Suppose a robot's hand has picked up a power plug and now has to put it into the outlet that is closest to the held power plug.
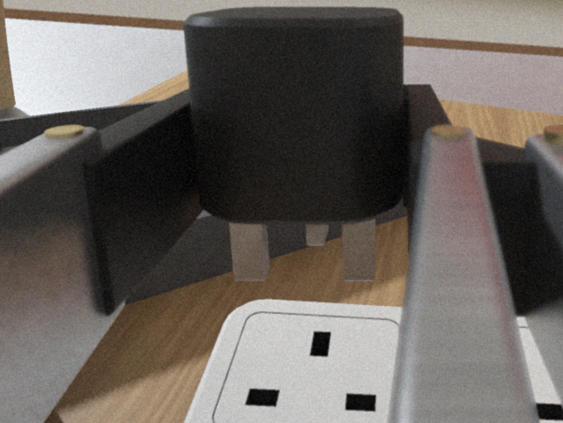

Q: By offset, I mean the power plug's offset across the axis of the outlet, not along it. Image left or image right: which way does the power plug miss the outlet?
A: Image left

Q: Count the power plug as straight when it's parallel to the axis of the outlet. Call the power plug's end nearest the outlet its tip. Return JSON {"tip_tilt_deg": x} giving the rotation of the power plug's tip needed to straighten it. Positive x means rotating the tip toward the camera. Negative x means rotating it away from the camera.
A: {"tip_tilt_deg": -7}

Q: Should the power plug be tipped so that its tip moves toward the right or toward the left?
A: Its tip should move toward the left.
